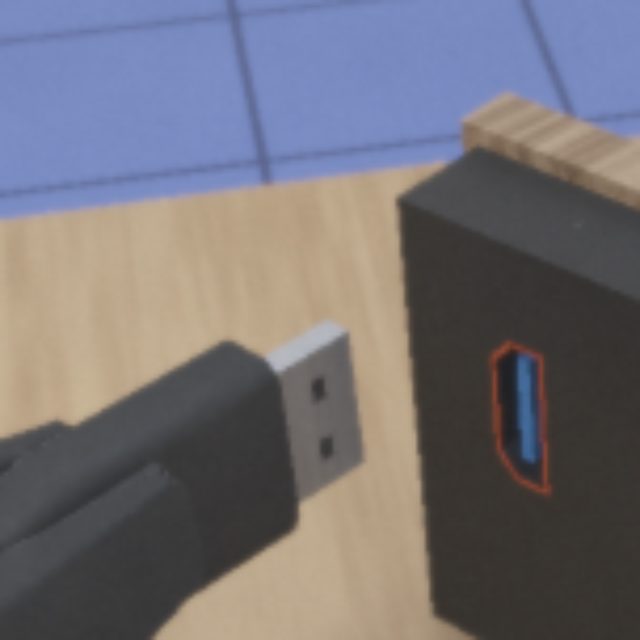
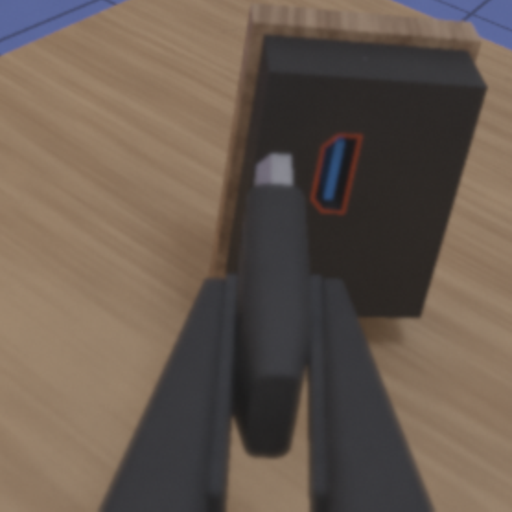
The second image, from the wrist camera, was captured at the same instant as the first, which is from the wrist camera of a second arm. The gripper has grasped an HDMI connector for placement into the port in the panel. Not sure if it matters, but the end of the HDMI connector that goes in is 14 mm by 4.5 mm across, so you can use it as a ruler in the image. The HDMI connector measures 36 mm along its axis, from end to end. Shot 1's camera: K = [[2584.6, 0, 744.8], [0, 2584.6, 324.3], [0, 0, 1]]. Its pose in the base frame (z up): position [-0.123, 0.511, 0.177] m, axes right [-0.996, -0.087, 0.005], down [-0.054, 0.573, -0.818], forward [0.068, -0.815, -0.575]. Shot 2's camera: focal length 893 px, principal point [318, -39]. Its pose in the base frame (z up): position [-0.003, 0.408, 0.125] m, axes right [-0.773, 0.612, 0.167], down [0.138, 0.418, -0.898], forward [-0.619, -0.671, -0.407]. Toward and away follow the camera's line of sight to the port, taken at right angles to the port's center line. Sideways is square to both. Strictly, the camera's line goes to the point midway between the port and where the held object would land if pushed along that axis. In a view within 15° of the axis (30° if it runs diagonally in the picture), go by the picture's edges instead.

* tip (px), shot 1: [341, 387]
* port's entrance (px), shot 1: [519, 415]
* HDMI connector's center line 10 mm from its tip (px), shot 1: [254, 440]
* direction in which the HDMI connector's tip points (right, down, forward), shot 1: [0.64, -0.44, 0.63]
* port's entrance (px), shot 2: [334, 174]
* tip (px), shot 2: [269, 192]
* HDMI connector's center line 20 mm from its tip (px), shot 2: [270, 299]
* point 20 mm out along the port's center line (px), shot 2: [356, 267]
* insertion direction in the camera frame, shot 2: [-0.13, -0.43, 0.89]
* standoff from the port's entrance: 10 mm
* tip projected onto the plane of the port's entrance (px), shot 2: [264, 150]
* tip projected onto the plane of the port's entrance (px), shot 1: [417, 334]

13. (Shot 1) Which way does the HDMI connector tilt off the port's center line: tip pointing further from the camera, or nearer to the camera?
nearer

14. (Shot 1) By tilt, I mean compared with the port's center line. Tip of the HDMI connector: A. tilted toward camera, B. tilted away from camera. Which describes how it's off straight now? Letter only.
A

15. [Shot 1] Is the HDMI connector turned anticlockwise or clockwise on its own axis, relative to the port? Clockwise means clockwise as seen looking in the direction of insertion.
anticlockwise

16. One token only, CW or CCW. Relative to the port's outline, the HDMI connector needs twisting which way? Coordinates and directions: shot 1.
CW

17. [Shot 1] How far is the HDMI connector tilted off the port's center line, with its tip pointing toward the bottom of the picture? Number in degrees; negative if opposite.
3.2

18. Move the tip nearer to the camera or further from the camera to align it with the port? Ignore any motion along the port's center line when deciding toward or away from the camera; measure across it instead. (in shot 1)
nearer

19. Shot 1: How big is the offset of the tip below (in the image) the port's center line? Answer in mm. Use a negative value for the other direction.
-11

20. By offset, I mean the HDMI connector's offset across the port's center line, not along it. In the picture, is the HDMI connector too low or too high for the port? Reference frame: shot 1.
It's too high in the picture.
